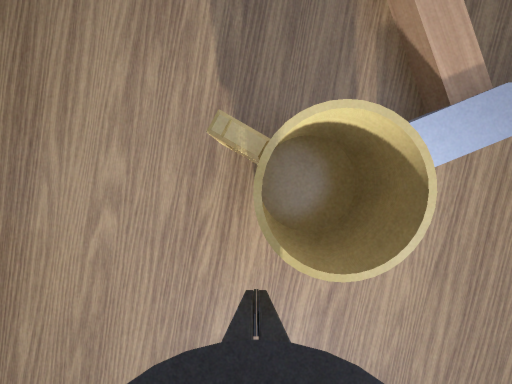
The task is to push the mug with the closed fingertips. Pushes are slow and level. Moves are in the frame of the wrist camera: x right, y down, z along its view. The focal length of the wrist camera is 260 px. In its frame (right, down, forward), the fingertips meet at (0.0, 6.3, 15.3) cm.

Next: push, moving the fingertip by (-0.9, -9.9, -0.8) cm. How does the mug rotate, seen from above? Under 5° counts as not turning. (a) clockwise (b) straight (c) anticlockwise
a

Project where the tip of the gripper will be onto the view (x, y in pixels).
(239, 126)

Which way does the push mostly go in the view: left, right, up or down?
up

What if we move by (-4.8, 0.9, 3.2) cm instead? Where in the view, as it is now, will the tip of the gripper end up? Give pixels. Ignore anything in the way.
(189, 293)

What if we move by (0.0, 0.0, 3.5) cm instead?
(256, 278)

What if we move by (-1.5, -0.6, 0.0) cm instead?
(229, 288)

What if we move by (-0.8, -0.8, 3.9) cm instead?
(245, 266)

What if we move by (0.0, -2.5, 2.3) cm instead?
(256, 247)

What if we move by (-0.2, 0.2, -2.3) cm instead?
(251, 321)

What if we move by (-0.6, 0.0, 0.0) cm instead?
(245, 298)
